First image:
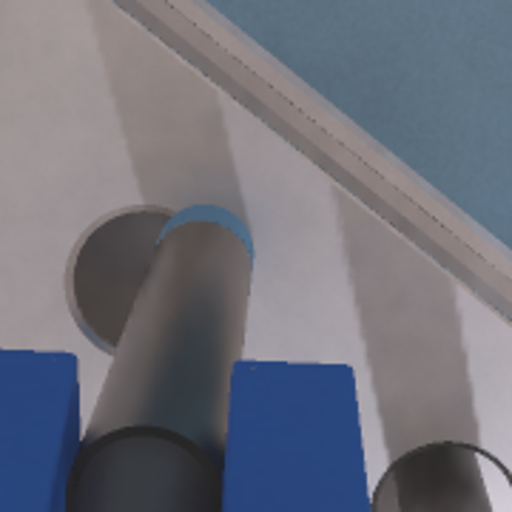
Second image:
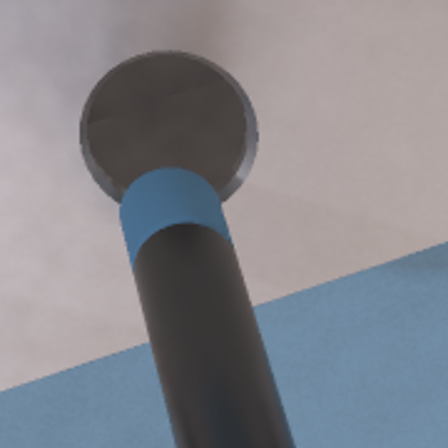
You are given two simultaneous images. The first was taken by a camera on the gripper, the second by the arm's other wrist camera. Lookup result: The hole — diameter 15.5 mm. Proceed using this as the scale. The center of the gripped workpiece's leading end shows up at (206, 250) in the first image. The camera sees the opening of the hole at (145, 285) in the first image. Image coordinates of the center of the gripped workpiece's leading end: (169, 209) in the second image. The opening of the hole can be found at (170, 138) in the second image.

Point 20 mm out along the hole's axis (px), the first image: (130, 328)
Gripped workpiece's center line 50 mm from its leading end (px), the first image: (177, 368)
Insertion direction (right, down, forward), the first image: [-0.04, -0.32, 0.95]
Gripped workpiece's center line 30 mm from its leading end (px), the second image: (221, 394)
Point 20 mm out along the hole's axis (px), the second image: (204, 256)
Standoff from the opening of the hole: 0.1 mm
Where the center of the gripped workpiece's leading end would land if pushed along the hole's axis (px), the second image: (169, 208)
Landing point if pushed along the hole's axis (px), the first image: (206, 250)
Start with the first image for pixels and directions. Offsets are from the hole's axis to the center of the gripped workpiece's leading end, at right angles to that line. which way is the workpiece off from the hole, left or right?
right
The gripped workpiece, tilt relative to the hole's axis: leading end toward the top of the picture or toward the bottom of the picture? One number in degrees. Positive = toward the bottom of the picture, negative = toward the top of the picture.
0
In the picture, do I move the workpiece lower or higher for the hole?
Move it lower in the picture.
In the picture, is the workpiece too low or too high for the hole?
It's too high in the picture.
